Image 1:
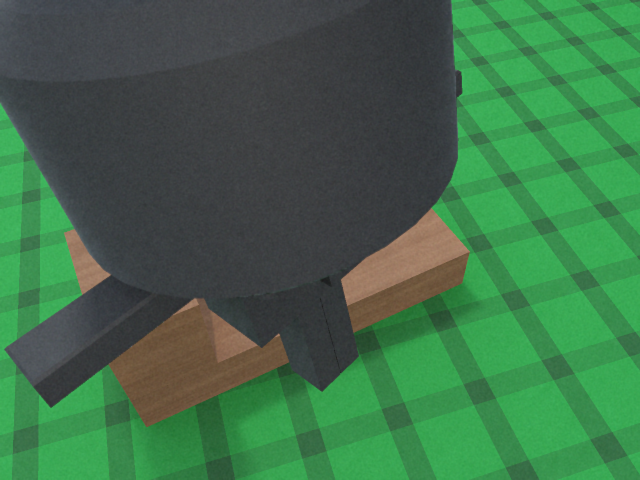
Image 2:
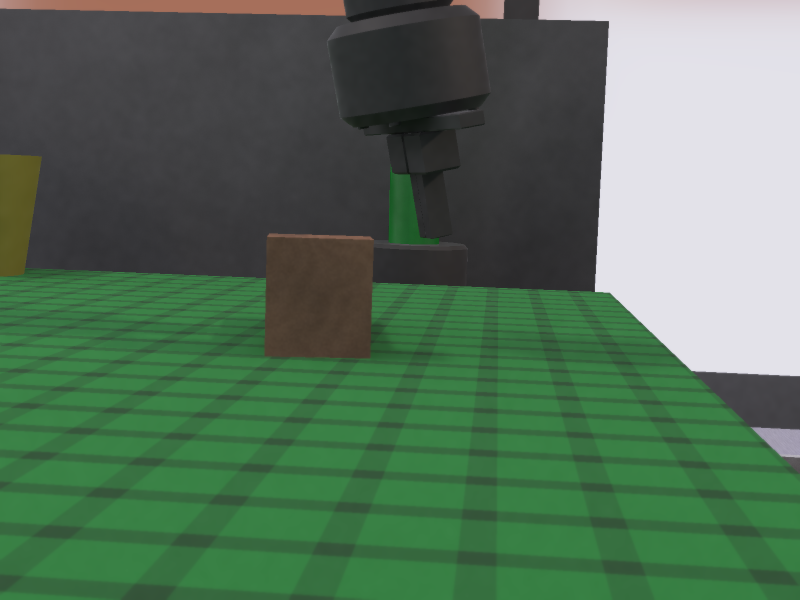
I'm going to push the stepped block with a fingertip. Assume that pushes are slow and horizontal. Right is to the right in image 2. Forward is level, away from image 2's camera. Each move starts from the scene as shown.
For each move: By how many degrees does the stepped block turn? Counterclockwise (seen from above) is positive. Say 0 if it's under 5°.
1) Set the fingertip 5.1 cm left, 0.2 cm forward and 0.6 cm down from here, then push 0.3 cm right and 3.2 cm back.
0
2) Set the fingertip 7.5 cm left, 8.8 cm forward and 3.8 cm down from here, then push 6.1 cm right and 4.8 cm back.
-29
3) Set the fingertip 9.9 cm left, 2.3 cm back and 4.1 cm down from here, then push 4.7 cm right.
19
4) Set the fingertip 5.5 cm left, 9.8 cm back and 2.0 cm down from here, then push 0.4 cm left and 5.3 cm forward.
0
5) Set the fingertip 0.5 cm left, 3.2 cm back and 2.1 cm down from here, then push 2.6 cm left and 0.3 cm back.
-12
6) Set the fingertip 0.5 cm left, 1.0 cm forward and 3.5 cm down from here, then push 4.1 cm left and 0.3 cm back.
21
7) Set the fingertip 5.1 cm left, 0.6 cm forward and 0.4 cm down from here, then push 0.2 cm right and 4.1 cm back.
0
